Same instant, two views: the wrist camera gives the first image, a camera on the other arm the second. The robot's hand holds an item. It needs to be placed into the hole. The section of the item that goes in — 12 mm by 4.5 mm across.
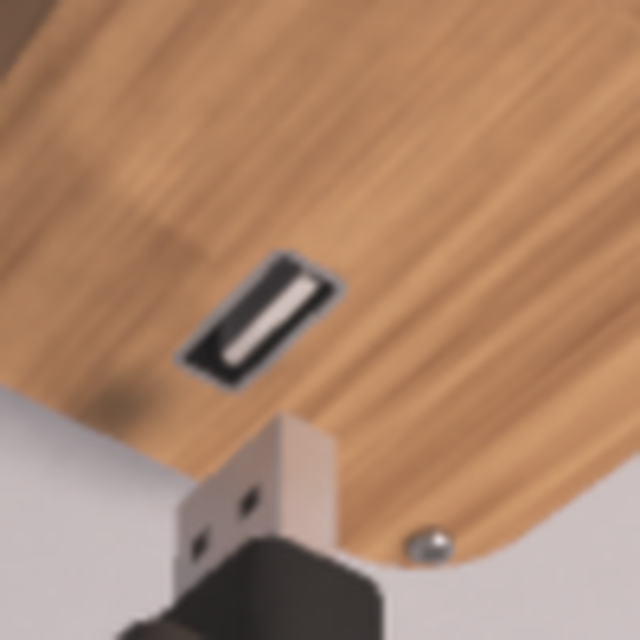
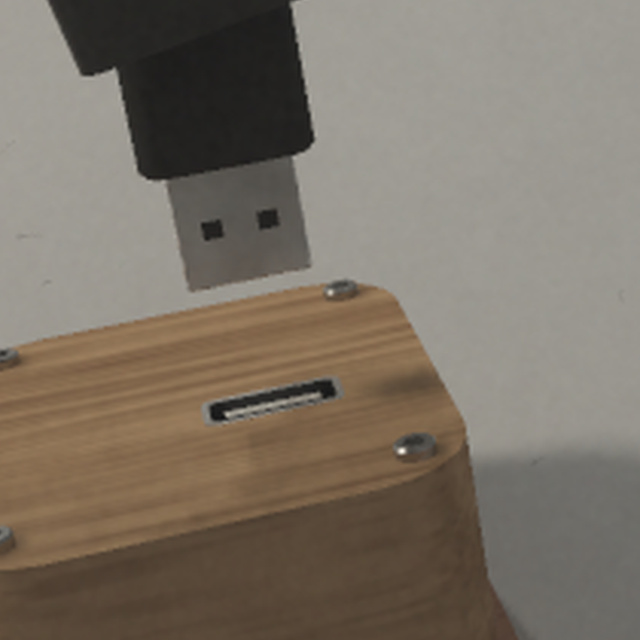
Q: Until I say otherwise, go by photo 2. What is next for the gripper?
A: It's lined up and straight, so push it straight in.

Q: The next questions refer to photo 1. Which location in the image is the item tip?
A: (253, 470)

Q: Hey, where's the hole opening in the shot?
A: (257, 324)

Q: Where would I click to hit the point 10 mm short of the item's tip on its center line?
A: (251, 591)

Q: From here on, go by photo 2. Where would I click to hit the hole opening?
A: (272, 400)

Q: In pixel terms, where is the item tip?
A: (248, 273)

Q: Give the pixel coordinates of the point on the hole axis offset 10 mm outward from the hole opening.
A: (255, 307)

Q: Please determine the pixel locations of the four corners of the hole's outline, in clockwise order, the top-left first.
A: (207, 404), (331, 378), (338, 396), (212, 423)

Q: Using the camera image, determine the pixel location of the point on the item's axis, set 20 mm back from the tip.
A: (209, 72)

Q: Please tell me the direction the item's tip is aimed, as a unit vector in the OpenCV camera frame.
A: [0.13, 0.93, 0.33]

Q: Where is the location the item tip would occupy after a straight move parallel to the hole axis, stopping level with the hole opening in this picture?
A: (272, 400)

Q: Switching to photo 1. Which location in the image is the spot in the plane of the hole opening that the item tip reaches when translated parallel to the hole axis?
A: (257, 323)
